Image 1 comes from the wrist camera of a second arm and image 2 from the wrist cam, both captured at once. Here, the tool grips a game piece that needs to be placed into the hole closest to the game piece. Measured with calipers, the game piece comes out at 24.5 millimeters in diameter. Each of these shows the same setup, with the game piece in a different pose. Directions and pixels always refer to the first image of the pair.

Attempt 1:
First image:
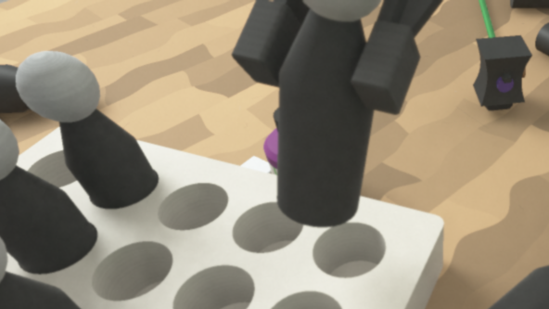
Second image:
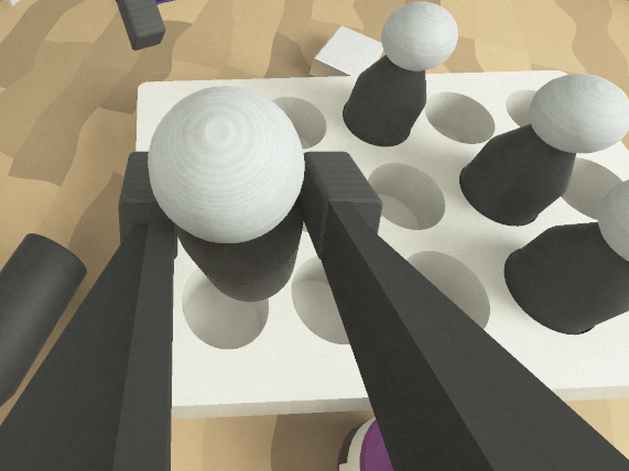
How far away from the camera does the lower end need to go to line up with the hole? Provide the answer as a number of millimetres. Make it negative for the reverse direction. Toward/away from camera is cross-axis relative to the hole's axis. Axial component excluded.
1
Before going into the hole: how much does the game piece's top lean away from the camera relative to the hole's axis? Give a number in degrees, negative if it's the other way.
3.1
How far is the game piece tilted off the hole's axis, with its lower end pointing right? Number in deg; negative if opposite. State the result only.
-15.0

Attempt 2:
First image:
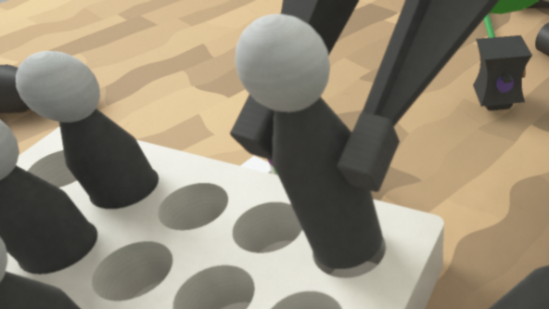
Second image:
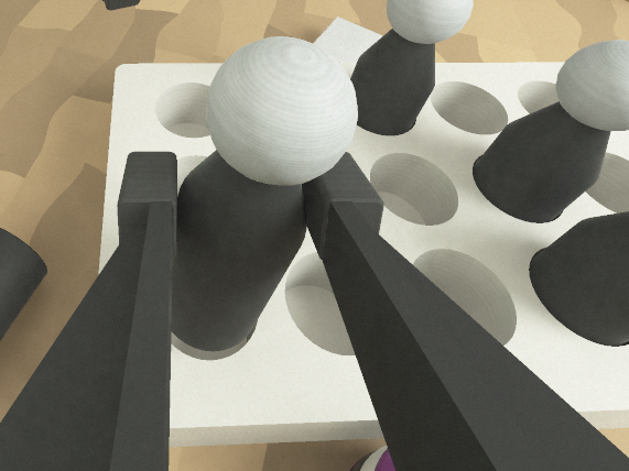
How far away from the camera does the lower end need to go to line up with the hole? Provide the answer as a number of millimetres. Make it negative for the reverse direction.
0
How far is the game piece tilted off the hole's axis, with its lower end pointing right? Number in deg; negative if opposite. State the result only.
5.5

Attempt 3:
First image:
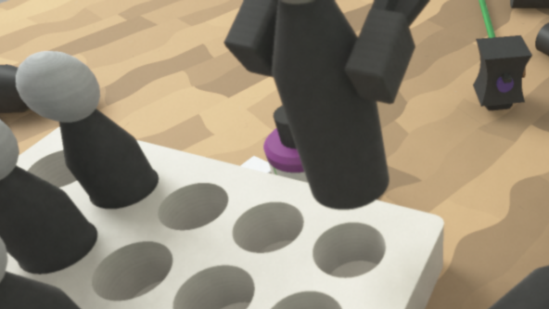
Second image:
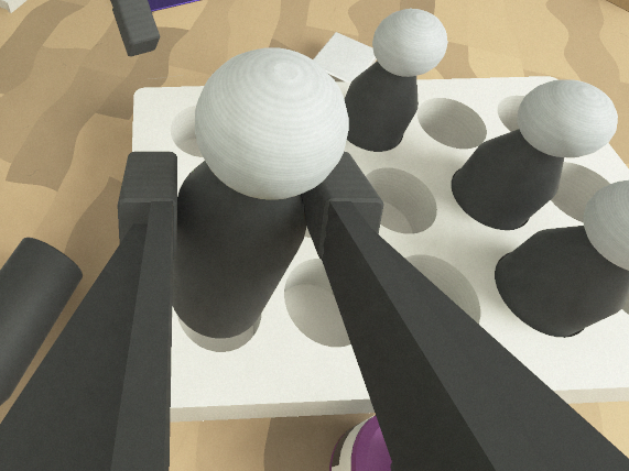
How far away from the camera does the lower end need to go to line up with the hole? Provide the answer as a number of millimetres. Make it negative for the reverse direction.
-2
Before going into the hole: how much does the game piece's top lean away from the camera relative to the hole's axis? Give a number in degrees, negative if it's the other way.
2.0
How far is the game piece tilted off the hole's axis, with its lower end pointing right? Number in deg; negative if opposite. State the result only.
2.8

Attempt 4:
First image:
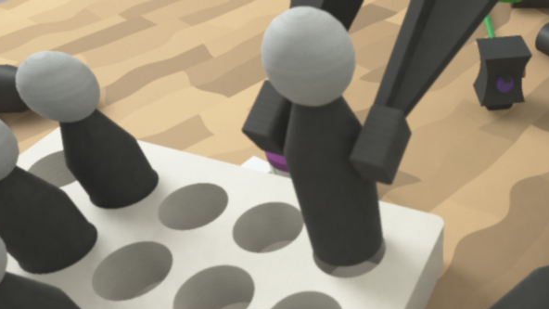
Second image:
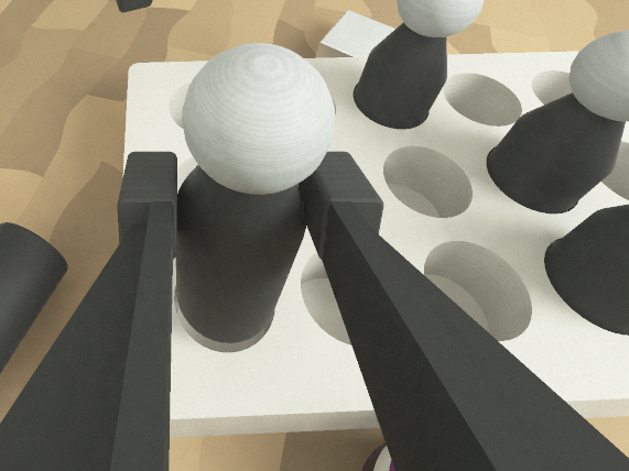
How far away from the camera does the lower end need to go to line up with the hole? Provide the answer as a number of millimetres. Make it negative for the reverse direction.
0
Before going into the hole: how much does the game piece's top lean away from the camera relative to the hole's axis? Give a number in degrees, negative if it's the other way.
0.0
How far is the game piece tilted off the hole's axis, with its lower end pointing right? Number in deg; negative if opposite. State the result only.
0.0
